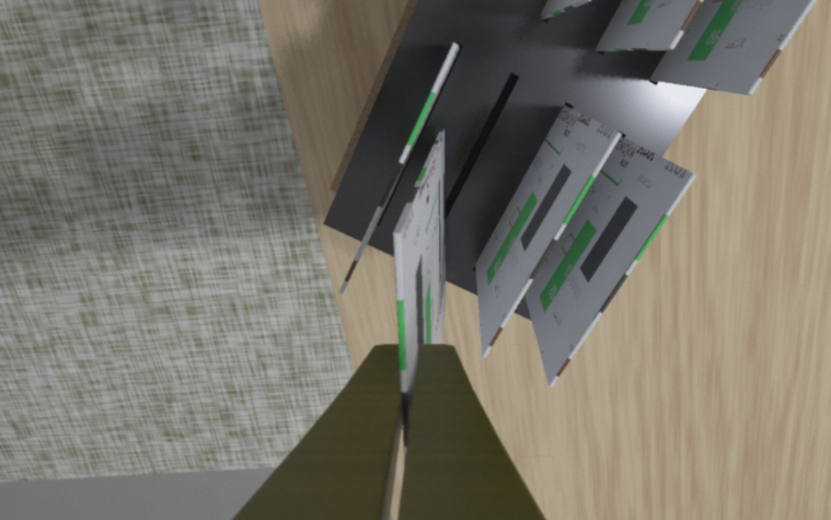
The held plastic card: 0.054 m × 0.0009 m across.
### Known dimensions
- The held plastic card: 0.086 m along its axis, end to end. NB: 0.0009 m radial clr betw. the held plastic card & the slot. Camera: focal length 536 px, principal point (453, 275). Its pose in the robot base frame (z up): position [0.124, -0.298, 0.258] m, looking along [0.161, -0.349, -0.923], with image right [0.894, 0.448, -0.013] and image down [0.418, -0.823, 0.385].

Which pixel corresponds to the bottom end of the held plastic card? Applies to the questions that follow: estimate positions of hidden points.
(443, 224)
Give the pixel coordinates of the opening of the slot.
(468, 167)
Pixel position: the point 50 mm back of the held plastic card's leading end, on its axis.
(427, 301)
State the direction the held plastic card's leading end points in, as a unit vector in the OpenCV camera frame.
[0.05, -0.40, 0.92]
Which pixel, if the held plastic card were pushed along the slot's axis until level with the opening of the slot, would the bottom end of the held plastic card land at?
(444, 219)
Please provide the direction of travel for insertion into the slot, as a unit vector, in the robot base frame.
[0.00, 0.00, -1.00]
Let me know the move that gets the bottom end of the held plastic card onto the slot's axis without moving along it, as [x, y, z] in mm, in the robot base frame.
[-0.7, 17.0, 0.0]
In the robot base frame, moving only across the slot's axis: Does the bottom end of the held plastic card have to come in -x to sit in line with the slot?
yes
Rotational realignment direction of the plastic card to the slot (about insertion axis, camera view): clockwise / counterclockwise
clockwise
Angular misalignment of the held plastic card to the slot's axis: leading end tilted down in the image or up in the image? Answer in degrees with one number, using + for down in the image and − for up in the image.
-1
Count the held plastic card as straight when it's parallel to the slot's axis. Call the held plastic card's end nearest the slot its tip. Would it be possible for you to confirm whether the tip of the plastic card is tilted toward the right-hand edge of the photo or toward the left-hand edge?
It is tilted toward the right-hand edge.
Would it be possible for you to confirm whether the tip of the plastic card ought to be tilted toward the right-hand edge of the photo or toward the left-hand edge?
It ought to be tilted toward the left-hand edge.
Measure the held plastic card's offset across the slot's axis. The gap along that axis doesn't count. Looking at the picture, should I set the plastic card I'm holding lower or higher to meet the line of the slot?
higher
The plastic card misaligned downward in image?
Yes
